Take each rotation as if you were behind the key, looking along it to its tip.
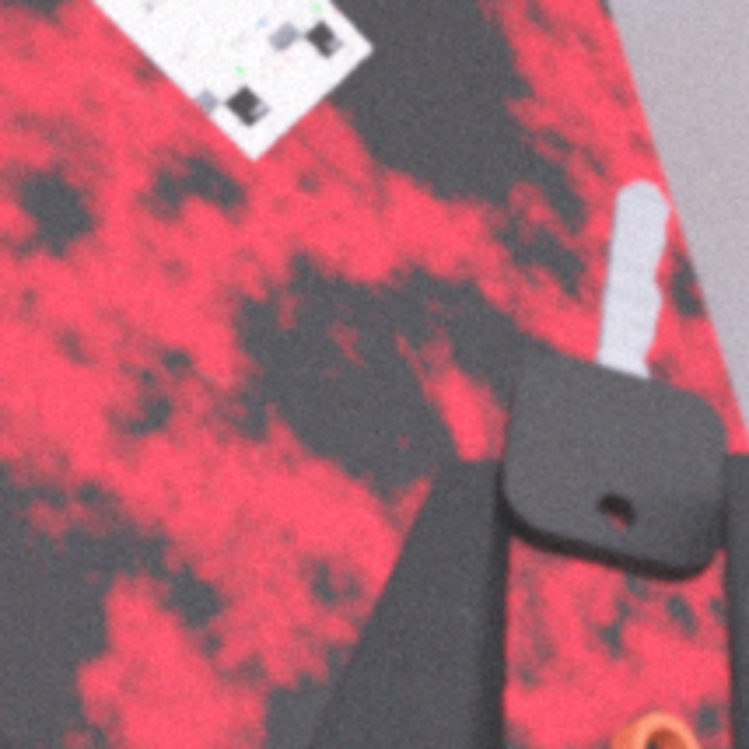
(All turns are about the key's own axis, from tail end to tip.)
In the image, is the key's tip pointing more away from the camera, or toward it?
Away
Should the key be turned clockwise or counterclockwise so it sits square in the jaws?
Counterclockwise
